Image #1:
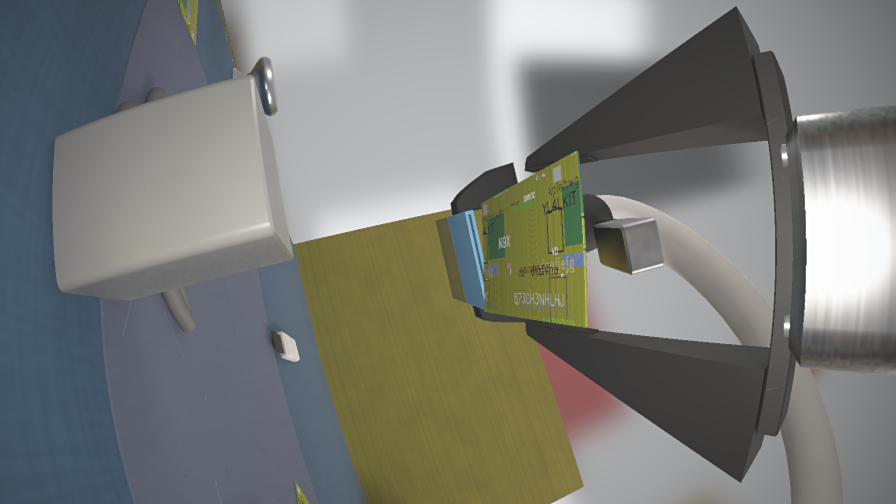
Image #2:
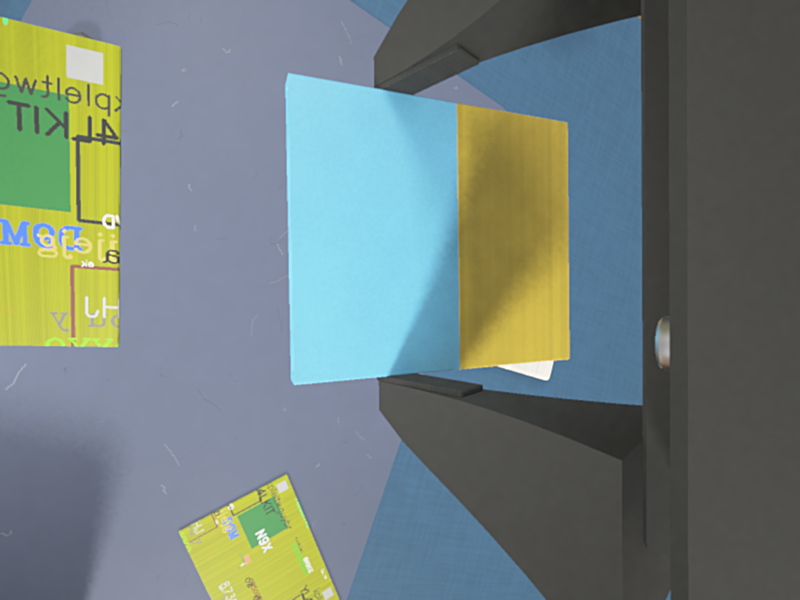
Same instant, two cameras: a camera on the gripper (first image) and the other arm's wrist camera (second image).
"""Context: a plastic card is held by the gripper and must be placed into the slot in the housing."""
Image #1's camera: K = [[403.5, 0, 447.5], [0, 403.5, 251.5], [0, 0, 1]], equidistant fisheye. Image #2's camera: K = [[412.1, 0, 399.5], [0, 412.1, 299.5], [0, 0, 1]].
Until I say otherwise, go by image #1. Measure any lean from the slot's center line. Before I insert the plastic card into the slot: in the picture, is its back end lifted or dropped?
Lifted
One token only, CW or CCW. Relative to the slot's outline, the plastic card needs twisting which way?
CCW
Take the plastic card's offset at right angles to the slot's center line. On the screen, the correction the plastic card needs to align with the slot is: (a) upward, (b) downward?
(b) downward
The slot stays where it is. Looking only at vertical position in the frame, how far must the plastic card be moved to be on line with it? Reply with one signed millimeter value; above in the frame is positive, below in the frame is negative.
-2.0 mm
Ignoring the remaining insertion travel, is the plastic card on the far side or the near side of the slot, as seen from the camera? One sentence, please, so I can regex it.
It is on the near side.
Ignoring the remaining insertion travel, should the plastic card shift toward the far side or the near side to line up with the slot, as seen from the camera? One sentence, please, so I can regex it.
It should shift toward the far side.
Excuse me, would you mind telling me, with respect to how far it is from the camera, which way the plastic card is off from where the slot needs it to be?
Too near the camera
